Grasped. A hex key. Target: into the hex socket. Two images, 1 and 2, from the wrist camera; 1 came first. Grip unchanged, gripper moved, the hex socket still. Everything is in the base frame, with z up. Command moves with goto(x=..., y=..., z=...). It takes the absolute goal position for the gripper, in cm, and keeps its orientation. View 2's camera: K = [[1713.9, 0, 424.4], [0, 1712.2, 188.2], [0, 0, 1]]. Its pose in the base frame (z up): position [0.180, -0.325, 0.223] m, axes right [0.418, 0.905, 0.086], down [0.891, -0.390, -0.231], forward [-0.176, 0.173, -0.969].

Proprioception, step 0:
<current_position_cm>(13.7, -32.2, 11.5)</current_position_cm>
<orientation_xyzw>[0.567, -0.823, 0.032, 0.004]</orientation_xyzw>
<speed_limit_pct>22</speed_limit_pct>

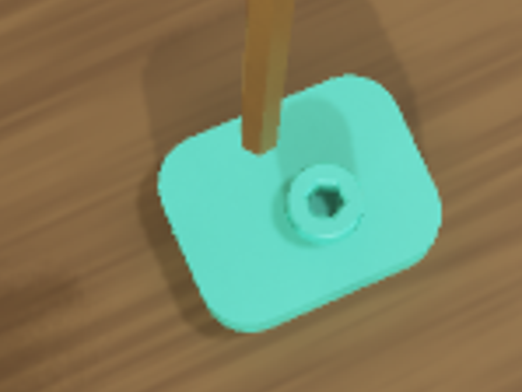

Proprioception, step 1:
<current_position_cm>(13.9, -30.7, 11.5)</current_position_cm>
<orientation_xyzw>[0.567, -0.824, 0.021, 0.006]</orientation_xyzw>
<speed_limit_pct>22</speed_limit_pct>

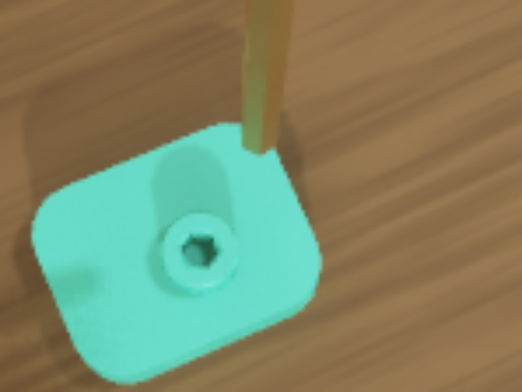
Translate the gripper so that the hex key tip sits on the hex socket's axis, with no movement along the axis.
goto(x=13.8, y=-31.5, z=11.5)
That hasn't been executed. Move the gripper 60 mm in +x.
goto(x=19.9, y=-30.7, z=11.5)
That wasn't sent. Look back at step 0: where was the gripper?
(13.7, -32.2, 11.5)
